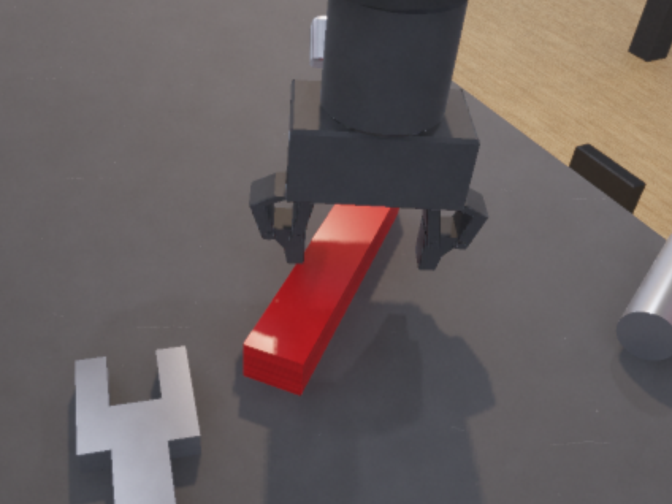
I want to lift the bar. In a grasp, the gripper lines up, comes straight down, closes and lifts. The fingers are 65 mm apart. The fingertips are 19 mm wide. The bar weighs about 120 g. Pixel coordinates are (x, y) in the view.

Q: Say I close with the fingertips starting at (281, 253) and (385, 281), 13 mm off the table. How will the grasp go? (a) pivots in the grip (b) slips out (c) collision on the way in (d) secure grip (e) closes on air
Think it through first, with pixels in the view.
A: Way in: clear.
The fingers overlap it by 11 mm from their tips.
Width at the pads: 32 mm
Once gripped, the pads press on it head-on.
Weight: about 120 g
Center of mass: (332, 268), 1 mm horizontally from the middle of where it's gripped
The pads can hold that.
Answer: d
